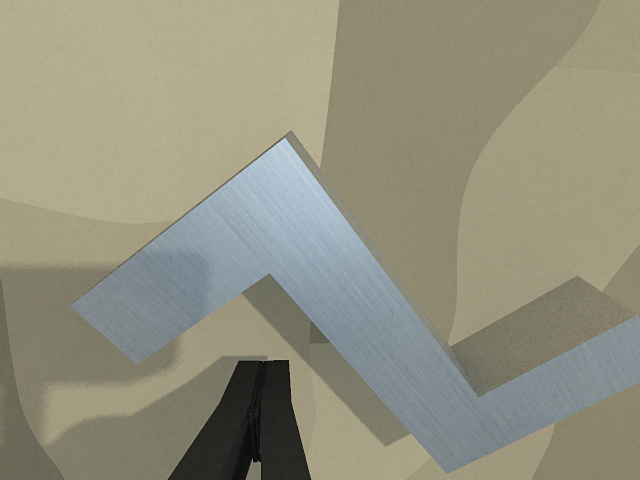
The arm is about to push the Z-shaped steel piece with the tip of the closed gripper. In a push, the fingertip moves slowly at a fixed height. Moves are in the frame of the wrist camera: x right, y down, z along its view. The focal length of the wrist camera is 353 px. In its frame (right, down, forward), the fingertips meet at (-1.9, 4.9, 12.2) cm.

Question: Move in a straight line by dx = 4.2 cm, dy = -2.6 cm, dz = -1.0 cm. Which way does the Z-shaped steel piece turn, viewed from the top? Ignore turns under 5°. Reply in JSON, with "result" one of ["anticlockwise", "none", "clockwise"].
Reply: {"result": "none"}
